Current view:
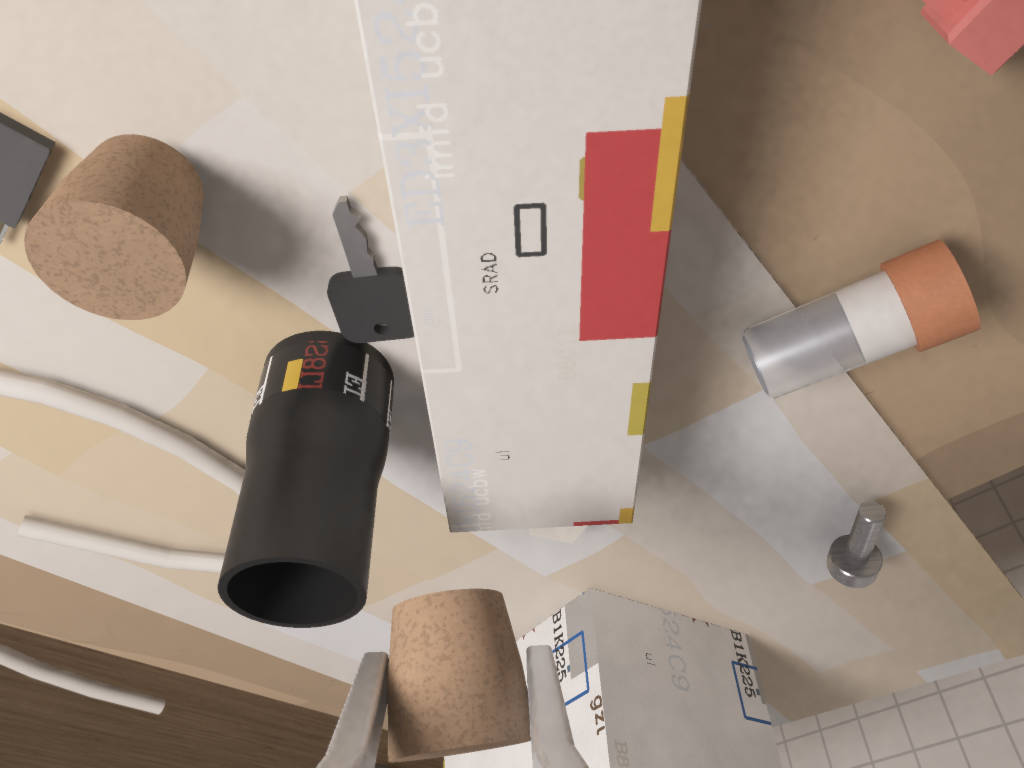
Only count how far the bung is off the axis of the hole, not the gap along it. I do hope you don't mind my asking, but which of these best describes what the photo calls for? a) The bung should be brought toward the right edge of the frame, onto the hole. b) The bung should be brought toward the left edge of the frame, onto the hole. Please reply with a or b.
b
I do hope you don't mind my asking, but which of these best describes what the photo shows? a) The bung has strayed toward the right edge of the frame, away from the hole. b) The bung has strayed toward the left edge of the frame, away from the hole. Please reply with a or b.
a
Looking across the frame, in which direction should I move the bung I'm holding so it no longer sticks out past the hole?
To the left.
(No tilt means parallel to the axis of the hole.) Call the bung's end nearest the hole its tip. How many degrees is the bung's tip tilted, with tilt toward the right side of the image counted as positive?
-9°
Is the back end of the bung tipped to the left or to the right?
right
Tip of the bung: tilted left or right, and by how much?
Left by 9°
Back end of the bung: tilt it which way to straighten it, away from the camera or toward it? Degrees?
Toward the camera, 15°
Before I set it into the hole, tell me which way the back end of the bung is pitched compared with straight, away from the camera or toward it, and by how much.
Away from the camera by 15°
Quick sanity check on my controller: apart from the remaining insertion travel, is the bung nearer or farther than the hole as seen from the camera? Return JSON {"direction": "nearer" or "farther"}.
{"direction": "nearer"}
